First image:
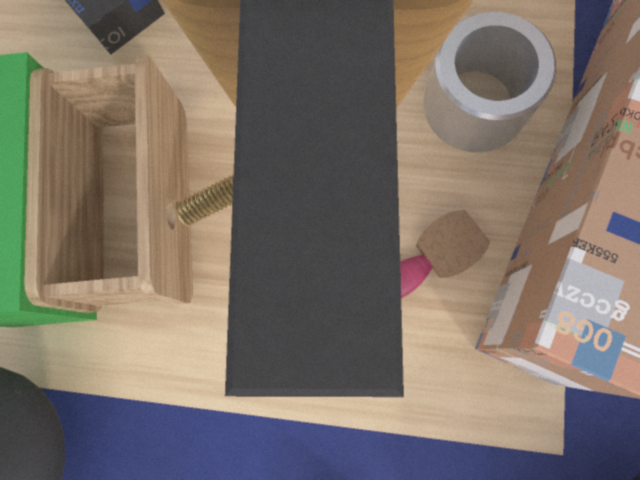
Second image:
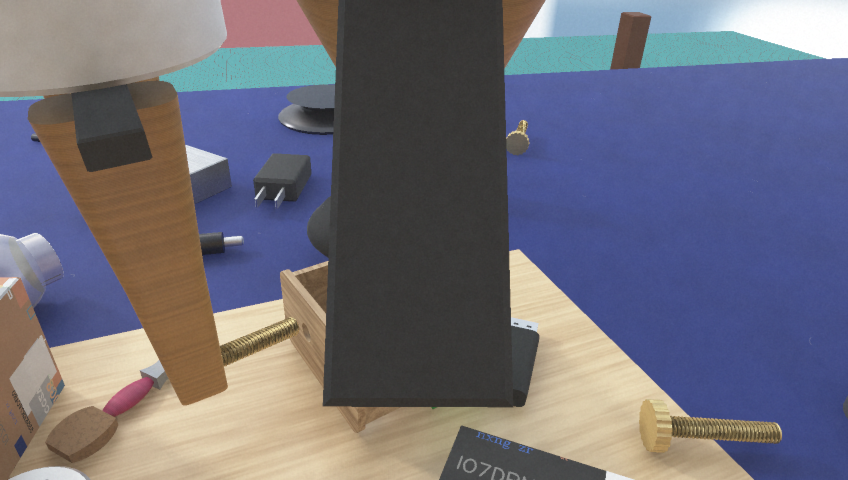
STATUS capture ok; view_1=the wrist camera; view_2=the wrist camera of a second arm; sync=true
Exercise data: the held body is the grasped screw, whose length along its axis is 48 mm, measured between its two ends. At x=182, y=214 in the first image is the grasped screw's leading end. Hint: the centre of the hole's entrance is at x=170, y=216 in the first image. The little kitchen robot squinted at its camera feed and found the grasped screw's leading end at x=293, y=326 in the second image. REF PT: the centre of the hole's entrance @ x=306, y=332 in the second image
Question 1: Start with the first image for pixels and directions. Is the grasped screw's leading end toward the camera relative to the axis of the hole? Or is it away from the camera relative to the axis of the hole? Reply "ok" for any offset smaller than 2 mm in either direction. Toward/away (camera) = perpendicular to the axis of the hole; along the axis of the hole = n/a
Toward
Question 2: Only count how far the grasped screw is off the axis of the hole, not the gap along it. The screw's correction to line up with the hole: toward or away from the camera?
Away
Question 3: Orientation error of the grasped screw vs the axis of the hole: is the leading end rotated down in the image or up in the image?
Down
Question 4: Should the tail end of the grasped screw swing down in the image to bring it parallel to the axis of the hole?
Yes
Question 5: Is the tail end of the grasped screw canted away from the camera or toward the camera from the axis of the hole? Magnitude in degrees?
7° toward
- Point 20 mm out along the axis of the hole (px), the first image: x=237, y=209
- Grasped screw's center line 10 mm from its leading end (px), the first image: x=211, y=199
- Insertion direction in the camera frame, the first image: [-1.00, 0.09, 0.03]
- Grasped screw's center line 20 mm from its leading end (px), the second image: x=252, y=343
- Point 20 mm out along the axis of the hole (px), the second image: x=259, y=350
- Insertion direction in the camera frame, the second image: [0.83, -0.27, 0.49]
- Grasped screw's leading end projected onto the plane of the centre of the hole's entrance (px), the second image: x=304, y=322
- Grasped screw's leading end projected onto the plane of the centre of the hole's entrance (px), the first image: x=165, y=216
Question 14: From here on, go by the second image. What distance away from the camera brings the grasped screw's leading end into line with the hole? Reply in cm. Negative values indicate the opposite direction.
0.22
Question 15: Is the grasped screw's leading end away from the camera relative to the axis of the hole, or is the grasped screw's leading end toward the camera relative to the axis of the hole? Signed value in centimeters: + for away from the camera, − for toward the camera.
-0.22
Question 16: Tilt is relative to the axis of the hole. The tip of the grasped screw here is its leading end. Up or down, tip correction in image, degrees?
Down 2°
